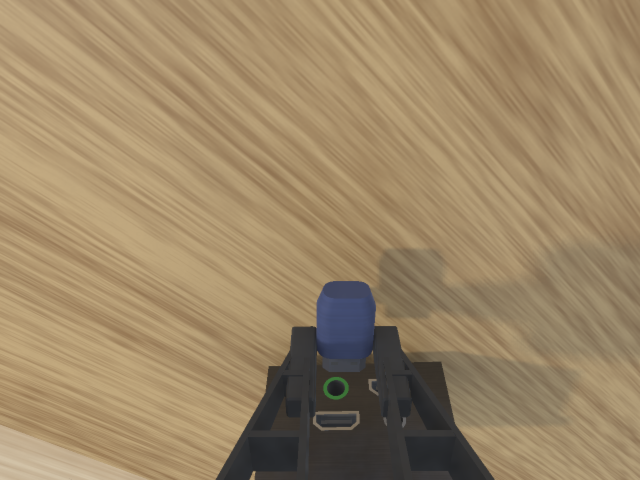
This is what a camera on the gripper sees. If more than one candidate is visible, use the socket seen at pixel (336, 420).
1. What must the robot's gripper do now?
Swing the grasped HDMI plug's back end 4° left and 5° to the near side, pivoting on its tip. Shift the grasped HDMI plug 4.0 mm left and 3.9 mm to the near side. Then slide it straight in.
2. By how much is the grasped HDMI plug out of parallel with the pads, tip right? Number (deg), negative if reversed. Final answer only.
-1
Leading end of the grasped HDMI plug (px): (343, 366)
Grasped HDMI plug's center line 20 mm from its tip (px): (345, 322)
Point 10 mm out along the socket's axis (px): (334, 405)
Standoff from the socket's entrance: 26.1 mm
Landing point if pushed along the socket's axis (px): (346, 409)
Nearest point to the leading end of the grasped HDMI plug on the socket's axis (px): (332, 378)
